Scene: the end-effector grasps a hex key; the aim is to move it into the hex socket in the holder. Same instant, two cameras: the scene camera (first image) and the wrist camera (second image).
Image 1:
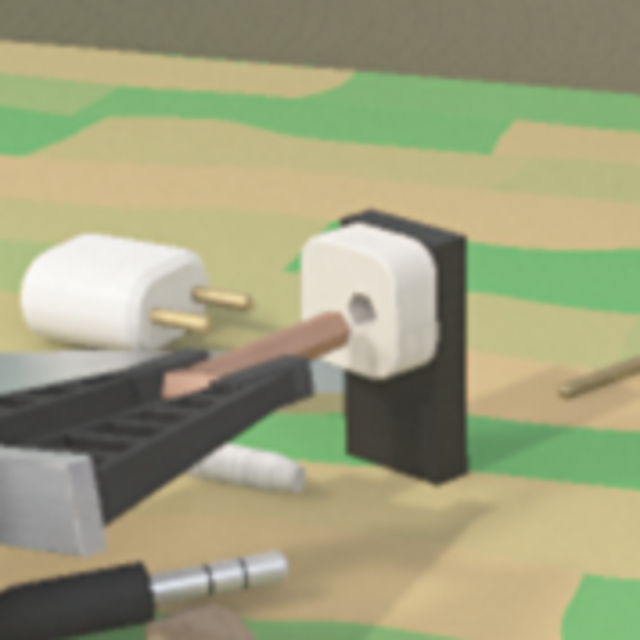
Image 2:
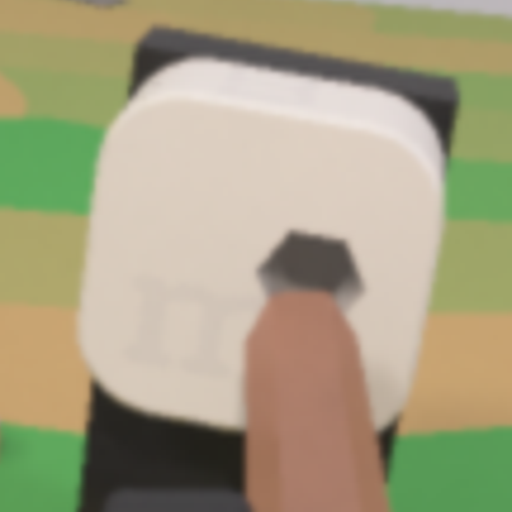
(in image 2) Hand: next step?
Swing the hex key's back end 7° to the left, pivoting on its tip. Twist it 11° clockwise, as seen from its back end. Shift the hex key 1.9 mm nearer to the camera. Then slide it straight in.
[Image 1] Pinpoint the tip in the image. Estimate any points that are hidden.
[337, 328]
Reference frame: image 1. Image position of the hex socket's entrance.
[361, 311]
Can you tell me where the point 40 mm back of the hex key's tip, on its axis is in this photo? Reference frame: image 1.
[216, 380]
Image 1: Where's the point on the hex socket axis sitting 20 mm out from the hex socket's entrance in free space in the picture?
[295, 333]
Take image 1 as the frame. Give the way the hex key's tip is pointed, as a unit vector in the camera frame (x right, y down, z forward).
[0.53, -0.31, 0.79]
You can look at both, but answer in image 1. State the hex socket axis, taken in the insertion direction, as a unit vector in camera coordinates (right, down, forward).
[0.63, -0.28, 0.73]
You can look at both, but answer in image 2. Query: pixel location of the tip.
[300, 335]
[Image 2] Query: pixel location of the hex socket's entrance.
[310, 281]
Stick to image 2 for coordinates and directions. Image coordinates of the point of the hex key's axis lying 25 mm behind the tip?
[315, 482]
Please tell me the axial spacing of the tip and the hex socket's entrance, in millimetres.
7.5 mm
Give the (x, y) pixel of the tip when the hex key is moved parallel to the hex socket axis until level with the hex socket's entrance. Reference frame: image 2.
[308, 302]
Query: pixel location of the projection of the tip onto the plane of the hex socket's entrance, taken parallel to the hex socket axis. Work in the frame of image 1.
[362, 319]
